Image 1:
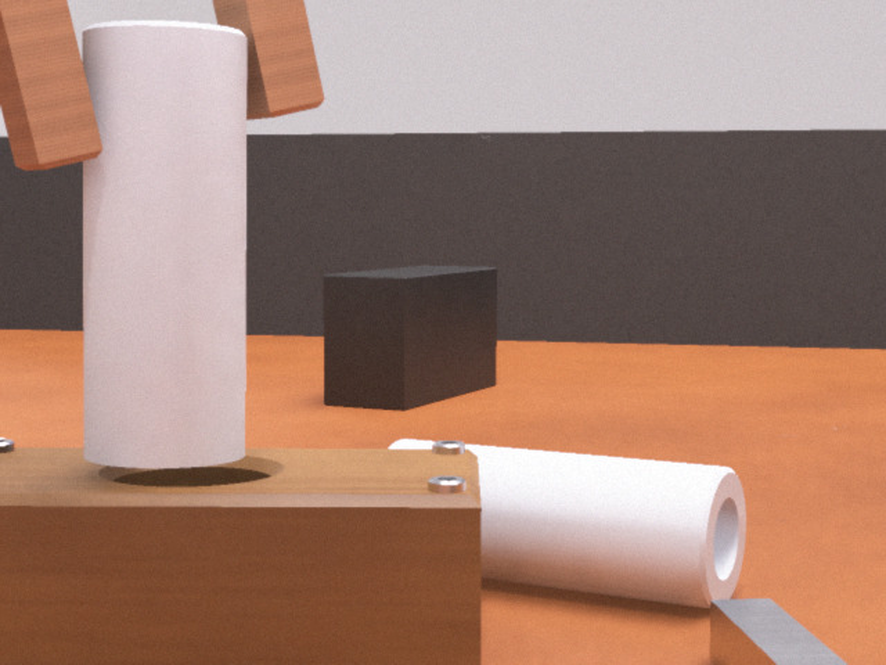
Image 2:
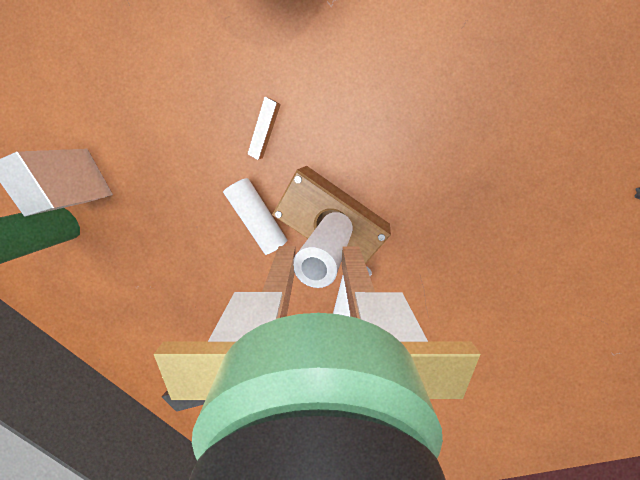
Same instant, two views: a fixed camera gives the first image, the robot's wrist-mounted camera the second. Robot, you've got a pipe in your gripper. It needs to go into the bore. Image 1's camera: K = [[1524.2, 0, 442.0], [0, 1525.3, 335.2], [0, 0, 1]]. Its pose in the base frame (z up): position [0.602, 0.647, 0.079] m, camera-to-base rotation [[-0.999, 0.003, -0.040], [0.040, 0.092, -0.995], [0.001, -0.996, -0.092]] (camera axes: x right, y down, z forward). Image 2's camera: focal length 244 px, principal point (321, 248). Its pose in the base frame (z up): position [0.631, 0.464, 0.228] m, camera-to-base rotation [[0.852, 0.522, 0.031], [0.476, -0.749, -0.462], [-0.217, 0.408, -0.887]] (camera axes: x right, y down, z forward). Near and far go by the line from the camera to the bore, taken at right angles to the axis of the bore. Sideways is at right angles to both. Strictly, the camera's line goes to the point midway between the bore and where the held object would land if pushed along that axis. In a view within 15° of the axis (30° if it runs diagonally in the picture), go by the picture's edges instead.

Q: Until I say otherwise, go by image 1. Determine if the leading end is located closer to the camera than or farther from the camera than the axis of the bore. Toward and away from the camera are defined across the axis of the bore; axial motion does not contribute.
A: closer
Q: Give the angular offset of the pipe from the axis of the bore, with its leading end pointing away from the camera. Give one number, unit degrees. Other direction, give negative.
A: -1
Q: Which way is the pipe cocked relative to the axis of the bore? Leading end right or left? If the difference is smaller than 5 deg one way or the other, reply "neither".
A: neither
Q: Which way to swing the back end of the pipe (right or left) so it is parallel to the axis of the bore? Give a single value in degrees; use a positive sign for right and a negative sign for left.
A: -1
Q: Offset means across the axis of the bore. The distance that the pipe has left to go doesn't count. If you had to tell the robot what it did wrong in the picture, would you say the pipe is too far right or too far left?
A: I'd say it's too far left.
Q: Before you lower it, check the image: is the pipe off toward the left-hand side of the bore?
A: Yes
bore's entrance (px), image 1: (192, 469)
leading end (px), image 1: (165, 455)
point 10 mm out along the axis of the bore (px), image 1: (191, 412)
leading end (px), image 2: (336, 227)
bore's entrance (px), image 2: (331, 226)
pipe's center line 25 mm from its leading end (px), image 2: (330, 238)
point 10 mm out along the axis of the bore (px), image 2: (329, 230)
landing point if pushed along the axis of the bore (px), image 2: (337, 226)
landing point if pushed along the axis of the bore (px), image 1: (165, 472)
